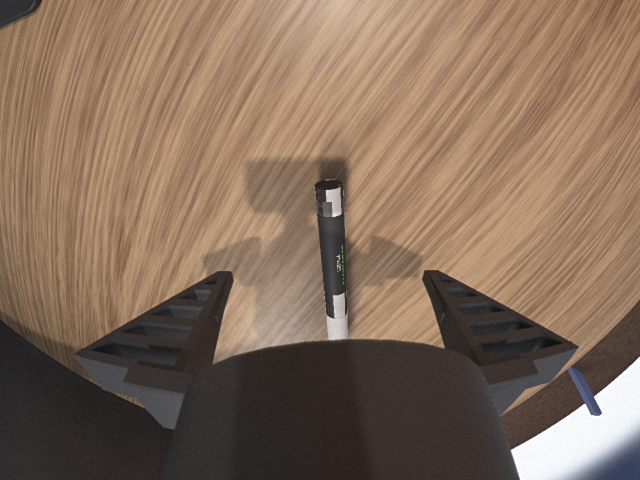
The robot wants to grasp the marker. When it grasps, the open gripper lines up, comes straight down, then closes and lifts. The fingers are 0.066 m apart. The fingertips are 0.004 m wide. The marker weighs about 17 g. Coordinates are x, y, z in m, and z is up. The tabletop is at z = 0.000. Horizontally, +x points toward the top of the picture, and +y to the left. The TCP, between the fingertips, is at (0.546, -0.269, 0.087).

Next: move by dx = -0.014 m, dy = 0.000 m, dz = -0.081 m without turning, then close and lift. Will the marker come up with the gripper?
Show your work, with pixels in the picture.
Open fingertips: (268, 207) and (378, 207)
Their height above the table: 0.005 m
Way in: clear.
The fingers overlap it by 0.011 m from their tips.
Width at the pads: 0.016 m
Once gripped, the pads press on it about 5° from head-on.
Weight: about 17 g
Center of mass: (334, 281), 0.055 m horizontally from the middle of where it's gripped
The pads can hold that.
Answer: Yes

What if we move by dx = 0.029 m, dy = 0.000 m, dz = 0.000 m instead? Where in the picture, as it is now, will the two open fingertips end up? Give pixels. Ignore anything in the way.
(218, 198) and (439, 199)

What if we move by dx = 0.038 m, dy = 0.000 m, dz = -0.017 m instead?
(229, 152) and (425, 153)

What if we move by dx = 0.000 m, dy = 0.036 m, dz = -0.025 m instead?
(169, 238) and (320, 237)

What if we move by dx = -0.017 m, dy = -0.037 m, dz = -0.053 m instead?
(333, 237) and (451, 237)

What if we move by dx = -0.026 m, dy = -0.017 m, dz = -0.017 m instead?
(289, 297) and (435, 293)

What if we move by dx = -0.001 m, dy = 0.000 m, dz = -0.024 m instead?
(246, 241) and (406, 240)
